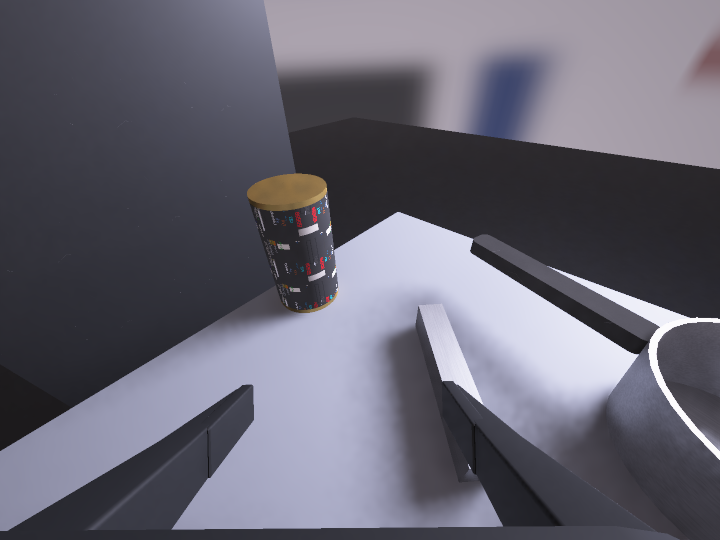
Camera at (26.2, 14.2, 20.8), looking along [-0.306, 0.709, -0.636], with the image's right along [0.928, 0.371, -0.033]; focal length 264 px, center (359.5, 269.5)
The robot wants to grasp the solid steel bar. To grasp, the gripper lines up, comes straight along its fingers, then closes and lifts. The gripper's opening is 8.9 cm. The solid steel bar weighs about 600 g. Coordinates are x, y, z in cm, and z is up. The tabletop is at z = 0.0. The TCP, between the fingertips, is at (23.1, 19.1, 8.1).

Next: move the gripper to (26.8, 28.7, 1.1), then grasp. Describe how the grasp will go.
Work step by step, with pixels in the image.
Open fingertips: (385, 348) and (489, 346)
Their height above the table: 1.1 cm
Way in: clear.
The fingers overlap it by 3.6 cm from their tips.
Width at the pads: 2.3 cm
Once gripped, the pads press on it head-on.
Weight: about 600 g
Center of mass: (448, 376)
The pads can hold that.
Answer: It's held firmly, and lifts cleanly.
